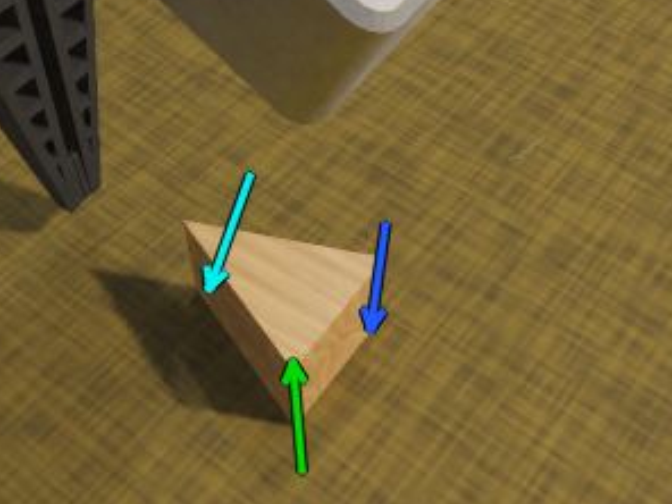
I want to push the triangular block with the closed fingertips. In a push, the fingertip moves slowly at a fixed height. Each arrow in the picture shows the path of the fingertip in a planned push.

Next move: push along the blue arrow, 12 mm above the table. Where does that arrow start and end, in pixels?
From [385, 224] to [370, 329]

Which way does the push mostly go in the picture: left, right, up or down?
down

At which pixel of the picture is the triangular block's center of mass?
[287, 313]

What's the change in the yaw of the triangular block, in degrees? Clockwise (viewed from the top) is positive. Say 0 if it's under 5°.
38
